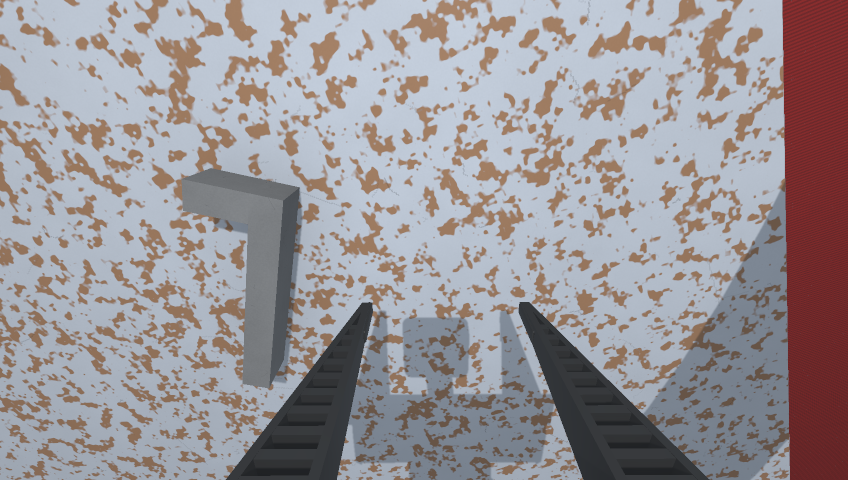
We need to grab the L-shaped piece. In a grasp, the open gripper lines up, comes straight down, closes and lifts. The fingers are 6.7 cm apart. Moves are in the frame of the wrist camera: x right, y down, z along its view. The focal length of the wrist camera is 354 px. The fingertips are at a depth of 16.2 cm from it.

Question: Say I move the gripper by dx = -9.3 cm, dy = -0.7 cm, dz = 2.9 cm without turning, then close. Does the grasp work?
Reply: Yes

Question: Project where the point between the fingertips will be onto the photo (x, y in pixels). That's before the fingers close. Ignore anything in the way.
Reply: [271, 284]

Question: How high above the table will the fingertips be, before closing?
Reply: 1.7 cm

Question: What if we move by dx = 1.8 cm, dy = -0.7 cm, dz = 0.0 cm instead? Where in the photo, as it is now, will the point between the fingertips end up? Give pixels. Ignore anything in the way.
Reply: [483, 292]

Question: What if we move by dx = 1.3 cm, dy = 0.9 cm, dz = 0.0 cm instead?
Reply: [475, 327]

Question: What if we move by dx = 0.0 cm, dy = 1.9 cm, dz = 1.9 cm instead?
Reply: [443, 337]

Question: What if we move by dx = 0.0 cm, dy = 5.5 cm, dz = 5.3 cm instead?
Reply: [440, 381]

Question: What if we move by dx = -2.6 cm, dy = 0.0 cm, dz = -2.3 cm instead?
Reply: [383, 318]

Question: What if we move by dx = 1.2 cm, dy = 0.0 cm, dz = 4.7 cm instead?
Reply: [461, 291]

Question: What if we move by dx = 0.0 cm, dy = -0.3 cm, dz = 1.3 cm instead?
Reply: [444, 296]

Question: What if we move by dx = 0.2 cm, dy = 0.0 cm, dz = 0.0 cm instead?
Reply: [451, 306]
